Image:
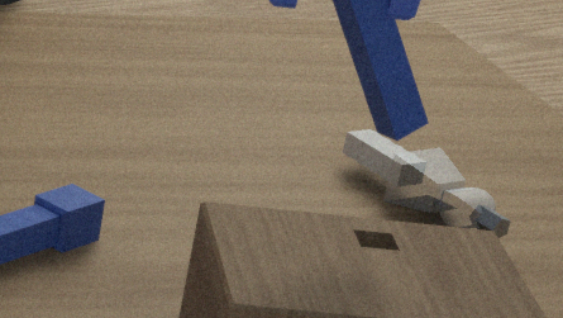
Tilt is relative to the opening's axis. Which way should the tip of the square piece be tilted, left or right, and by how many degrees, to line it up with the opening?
Left, 27.7 degrees
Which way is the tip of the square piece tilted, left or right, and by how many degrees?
Right, 27.7 degrees
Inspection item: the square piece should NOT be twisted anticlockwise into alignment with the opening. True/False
True
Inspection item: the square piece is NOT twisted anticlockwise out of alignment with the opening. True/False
False
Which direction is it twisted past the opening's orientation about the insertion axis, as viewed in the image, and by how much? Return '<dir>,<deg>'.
counterclockwise,20.9
